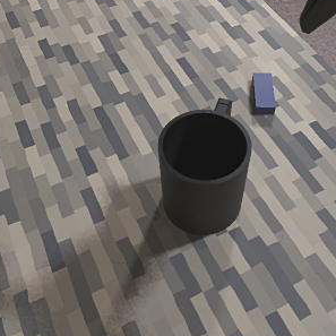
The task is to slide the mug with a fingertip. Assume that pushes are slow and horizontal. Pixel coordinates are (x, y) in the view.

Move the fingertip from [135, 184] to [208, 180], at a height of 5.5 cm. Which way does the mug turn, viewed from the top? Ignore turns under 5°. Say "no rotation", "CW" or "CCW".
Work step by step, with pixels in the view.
In the view, it goes mostly right.
The center of mass is at [205, 172]. Projected to the push's height, it's at [206, 158].
The push's line passes below the center of mass.
Pushing right, below the center of mass, turns it counterclockwise.
Answer: CCW
